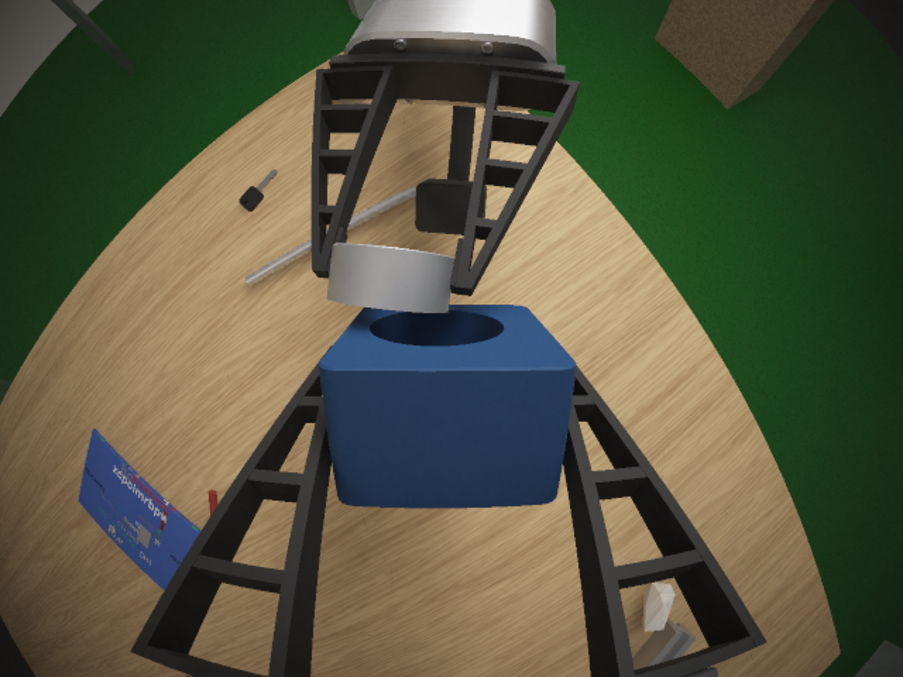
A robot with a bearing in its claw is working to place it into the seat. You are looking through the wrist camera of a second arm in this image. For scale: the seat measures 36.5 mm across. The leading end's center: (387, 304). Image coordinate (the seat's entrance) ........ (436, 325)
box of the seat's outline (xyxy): [369, 310, 504, 346]
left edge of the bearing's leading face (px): (328, 297)
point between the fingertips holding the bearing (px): (389, 282)
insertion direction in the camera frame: [-0.01, 0.96, 0.29]
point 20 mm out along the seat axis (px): (436, 251)
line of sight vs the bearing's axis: 86°
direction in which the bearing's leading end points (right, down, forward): [-0.13, 0.98, 0.14]
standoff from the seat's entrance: 4 mm
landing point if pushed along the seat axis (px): (387, 316)
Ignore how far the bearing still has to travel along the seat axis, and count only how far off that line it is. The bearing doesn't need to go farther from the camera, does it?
No, it doesn't.
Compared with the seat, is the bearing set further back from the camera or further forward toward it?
Further back
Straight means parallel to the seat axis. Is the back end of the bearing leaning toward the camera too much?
No
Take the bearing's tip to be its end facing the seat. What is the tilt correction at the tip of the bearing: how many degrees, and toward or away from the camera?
8° away from the camera
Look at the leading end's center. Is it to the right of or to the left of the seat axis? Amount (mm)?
left, 14 mm
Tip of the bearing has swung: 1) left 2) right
1
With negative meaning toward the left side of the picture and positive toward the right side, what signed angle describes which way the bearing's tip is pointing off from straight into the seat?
-8°
